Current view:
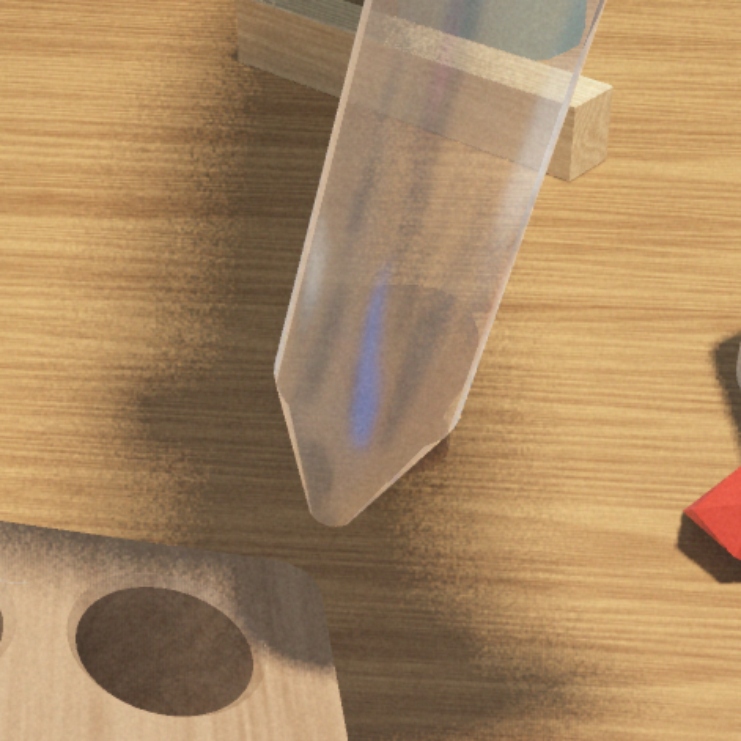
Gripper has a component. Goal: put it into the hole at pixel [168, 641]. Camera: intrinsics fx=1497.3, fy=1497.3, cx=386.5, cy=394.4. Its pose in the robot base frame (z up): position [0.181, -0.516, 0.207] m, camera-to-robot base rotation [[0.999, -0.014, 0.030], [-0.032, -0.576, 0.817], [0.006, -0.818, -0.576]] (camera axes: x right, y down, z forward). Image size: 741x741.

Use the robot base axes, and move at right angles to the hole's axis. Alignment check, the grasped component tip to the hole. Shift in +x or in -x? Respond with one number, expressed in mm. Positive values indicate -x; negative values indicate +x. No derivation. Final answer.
16
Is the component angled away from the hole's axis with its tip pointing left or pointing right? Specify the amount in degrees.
3.5 deg right
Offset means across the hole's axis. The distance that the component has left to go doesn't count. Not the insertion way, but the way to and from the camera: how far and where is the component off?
9 mm too far from the camera
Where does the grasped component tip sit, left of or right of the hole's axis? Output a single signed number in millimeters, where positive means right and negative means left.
16
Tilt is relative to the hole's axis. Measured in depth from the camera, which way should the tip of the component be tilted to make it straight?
Toward the camera
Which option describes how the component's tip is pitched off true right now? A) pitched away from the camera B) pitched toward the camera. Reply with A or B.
A
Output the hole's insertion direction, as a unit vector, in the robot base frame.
[-0.31, -0.04, -0.95]
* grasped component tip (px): (331, 510)
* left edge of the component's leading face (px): (309, 504)
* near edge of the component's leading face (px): (326, 525)
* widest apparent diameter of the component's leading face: 45 px
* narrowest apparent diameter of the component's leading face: 30 px
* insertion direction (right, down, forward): [-0.31, 0.80, 0.51]
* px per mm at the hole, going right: 6.9
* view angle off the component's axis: 48.5 deg
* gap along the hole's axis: 25 mm
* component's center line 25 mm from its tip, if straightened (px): (385, 368)
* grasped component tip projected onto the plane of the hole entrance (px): (282, 638)
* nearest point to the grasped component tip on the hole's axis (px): (212, 508)
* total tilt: 7.0 deg
